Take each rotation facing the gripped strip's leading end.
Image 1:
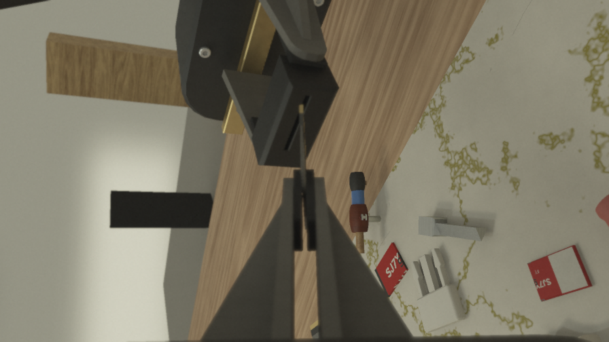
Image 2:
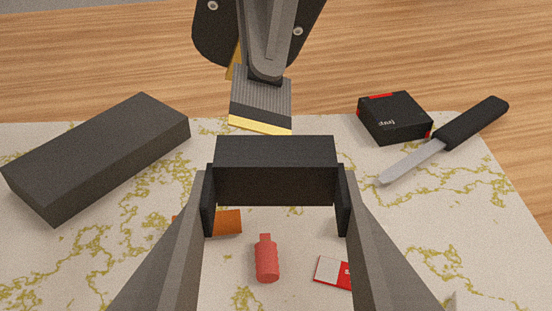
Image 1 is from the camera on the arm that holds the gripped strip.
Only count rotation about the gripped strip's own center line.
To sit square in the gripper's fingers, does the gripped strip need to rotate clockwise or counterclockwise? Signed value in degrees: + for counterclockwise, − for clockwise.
2

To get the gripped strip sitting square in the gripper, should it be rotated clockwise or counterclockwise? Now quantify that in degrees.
2° counterclockwise

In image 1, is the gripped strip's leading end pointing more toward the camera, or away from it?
Away
